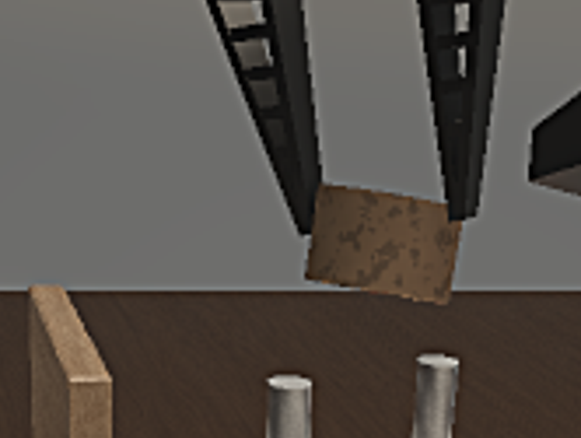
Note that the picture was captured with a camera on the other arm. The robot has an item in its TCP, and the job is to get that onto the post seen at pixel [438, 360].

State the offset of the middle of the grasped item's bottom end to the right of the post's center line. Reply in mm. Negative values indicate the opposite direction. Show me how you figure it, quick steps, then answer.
Lower end at (376, 291), post at (438, 360)
Gap along the axis ≈ 12.8 mm
Pushed straight on, it lands at (372, 345)
Its miss has a component of 67.4 px left
Scale that way ≈ 4.3 px/mm
Offset = 67.4 / 4.3 = 15.7 mm
Answer: -15.7

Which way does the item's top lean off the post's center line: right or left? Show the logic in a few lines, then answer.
Lower end at (376, 291)
20 mm back along its center line: (390, 203)
If it were straight, that would be at (383, 203)
The difference has a component of 7.2 px right
At about 4.4 px/mm, that's 7.2 / 4.4 = 1.6 mm
Its top leans asin(1.6 / 20) = 5° that way, so its lower end points left
Answer: Right

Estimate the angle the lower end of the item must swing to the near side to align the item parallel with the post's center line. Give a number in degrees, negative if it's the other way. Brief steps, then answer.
If it were straight, the item would be seen about 78° from end-on
It's seen about 89° from end-on
Its top leans 89 - 78 = 11° to the far side, so its lower end points to the near side
Answer: -11

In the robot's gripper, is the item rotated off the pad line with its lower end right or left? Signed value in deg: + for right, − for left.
-12

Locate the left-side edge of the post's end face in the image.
(418, 359)

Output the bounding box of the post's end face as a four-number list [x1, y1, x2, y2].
[418, 355, 458, 366]

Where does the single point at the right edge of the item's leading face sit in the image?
(448, 303)

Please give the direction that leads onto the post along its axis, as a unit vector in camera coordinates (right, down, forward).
[-0.08, 0.92, 0.39]

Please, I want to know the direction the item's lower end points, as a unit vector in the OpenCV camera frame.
[-0.16, 0.96, 0.21]
